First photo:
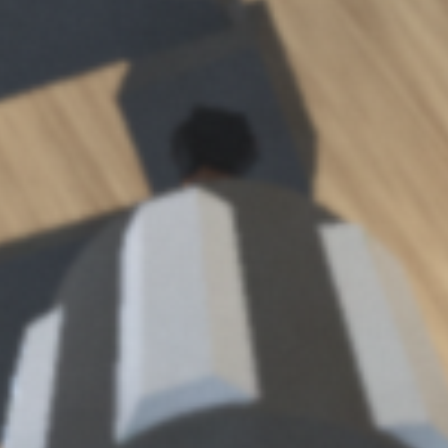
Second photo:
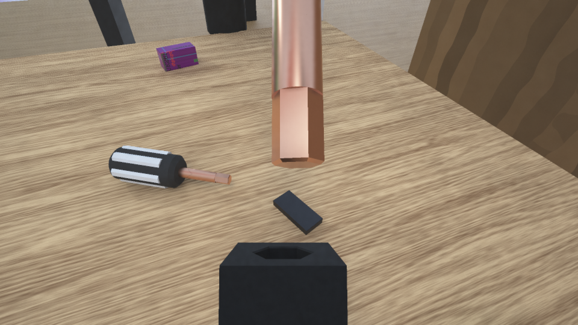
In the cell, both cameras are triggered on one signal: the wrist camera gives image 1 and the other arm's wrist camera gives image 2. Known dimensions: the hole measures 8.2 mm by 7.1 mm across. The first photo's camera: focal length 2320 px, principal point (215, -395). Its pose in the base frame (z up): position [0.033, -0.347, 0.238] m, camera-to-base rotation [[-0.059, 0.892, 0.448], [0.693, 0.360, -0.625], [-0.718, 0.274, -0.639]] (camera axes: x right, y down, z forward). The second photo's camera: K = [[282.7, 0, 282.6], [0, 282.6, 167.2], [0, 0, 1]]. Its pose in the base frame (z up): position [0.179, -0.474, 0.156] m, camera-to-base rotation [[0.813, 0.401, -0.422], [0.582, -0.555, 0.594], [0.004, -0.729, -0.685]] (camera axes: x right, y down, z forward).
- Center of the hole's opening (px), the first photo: (214, 149)
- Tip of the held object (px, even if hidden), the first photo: (211, 210)
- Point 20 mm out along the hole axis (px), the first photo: (201, 213)
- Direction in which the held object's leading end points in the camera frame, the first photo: [-0.03, 0.01, 1.00]
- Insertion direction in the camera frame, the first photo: [0.05, -0.02, 1.00]
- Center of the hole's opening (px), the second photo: (283, 252)
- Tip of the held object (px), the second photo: (297, 165)
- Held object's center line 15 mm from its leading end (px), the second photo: (296, 65)
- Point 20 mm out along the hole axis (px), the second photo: (283, 110)
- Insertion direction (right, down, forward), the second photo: [0.00, 1.00, -0.07]
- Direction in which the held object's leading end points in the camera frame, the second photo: [0.00, 0.99, -0.15]
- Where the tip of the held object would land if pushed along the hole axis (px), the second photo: (297, 252)
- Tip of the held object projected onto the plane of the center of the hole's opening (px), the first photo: (219, 172)
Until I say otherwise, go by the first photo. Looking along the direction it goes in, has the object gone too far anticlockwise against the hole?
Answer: No
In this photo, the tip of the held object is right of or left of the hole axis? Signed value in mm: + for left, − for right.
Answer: -0.4
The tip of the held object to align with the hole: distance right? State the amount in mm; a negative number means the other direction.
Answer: -0.4
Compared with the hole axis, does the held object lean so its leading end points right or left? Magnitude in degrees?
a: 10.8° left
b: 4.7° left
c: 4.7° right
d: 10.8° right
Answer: b
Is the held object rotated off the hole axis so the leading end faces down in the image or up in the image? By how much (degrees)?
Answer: 1.7° down
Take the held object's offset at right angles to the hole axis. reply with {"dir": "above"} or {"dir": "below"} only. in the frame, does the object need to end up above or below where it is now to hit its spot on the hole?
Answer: {"dir": "above"}
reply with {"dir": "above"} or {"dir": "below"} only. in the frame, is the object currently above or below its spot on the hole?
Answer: {"dir": "below"}
